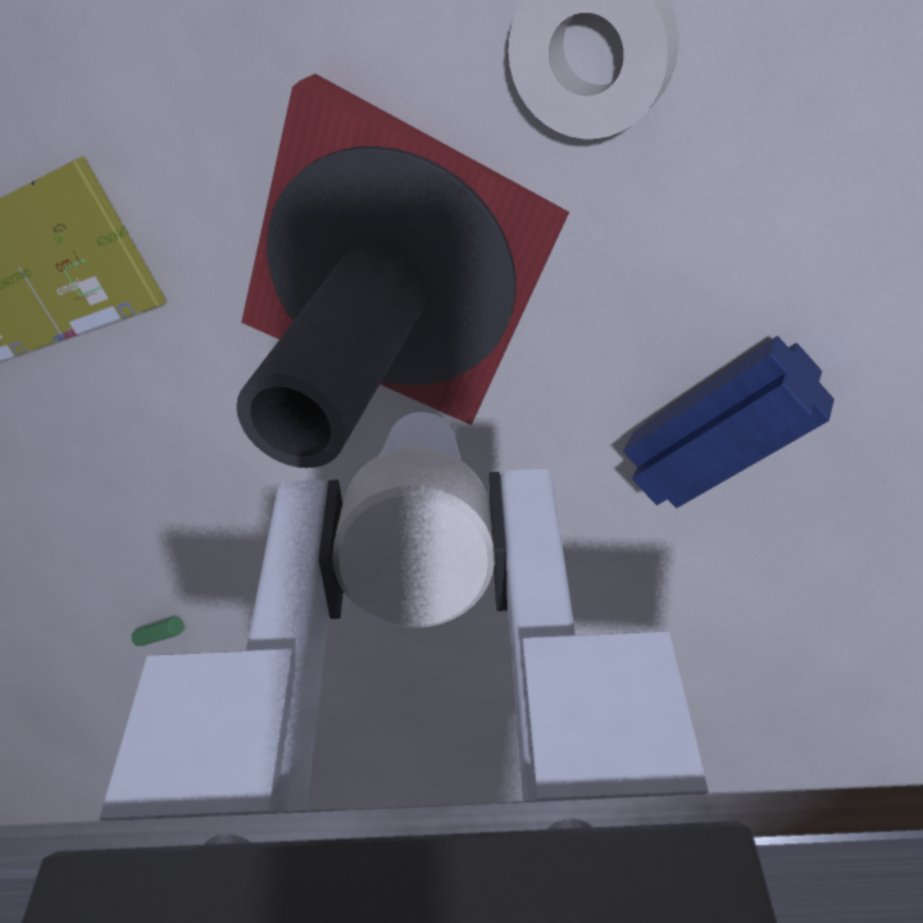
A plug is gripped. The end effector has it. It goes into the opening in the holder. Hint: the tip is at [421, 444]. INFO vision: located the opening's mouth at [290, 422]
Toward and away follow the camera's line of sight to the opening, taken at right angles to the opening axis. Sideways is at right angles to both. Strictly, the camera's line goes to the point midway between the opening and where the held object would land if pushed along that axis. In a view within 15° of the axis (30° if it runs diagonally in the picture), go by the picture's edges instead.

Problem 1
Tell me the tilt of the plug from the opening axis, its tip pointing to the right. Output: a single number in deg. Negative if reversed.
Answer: -6
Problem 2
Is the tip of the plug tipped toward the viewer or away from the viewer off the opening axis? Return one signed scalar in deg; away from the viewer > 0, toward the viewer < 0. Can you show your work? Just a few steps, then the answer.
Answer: Tip at [421, 444]
30 mm back along its center line: [416, 517]
If it were straight, that would be at [369, 554]
The difference has a component of 45.9 px toward the viewer
At about 4.33 px/mm, that's 45.9 / 4.33 = 10.6 mm
Its tail end leans asin(10.6 / 30) = 21° that way, so its tip points away from the viewer
Answer: 21
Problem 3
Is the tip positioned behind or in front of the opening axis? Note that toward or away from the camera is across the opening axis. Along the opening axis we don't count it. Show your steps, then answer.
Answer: Tip at [421, 444], opening at [290, 422]
Gap along the axis ≈ 7.4 mm
Pushed straight in, it lands at [433, 421]
Its miss has a component of 72.3 px toward the viewer
Scale that way ≈ 3.79 px/mm
Offset = 72.3 / 3.79 = 19.1 mm
Answer: in front
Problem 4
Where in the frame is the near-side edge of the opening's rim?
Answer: [304, 394]
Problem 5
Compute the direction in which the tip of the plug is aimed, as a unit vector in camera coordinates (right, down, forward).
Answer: [-0.01, -0.40, 0.92]
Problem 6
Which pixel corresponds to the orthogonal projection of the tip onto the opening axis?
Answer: [275, 444]
